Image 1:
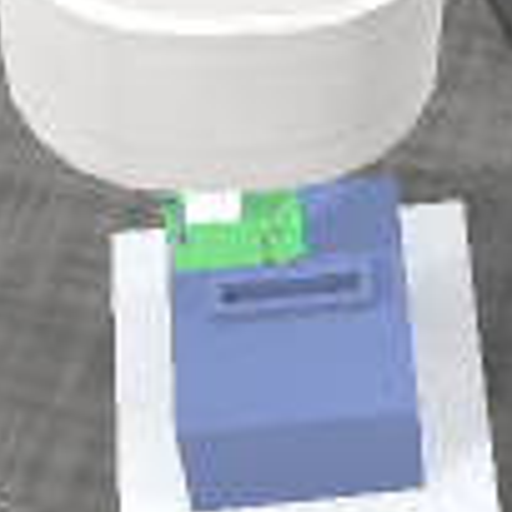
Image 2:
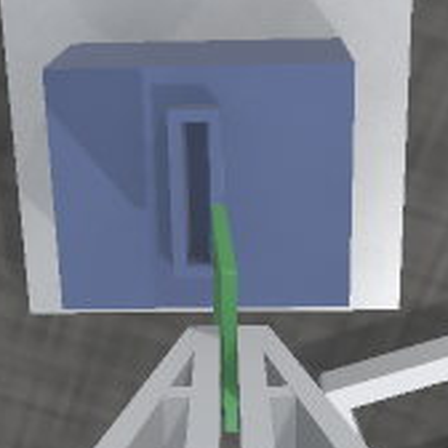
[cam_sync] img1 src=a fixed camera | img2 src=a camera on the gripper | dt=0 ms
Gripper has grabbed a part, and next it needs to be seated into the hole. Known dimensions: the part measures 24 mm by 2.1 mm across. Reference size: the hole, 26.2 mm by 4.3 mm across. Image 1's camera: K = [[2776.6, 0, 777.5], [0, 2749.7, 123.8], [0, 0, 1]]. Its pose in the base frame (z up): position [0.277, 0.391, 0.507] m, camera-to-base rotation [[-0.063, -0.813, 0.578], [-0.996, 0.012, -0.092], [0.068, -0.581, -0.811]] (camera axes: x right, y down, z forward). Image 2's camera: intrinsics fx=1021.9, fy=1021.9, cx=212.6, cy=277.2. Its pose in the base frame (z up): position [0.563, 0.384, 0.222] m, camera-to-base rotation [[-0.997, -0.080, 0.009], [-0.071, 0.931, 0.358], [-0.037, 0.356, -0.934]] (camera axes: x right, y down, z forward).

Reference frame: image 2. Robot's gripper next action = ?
Swing the part's rear end 4° left, pivoting on its leading end. Move the part 5.7 mm left and 7.6 mm closer to the camera. Then push it straight in.
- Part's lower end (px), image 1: [239, 262]
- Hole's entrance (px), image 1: [290, 285]
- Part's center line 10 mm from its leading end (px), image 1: [235, 236]
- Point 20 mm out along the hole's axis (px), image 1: [282, 229]
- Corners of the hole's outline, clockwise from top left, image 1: [221, 283], [357, 270], [359, 288], [222, 301]
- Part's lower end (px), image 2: [219, 273]
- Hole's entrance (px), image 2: [196, 196]
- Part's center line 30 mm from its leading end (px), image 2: [229, 348]
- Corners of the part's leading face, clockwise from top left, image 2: [211, 204], [224, 203], [226, 339], [214, 340]
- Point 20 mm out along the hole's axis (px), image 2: [189, 231]
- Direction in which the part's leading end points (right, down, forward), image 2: [-0.04, -0.35, 0.94]
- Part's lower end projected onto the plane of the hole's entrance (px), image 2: [222, 240]
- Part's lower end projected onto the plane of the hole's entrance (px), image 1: [247, 309]
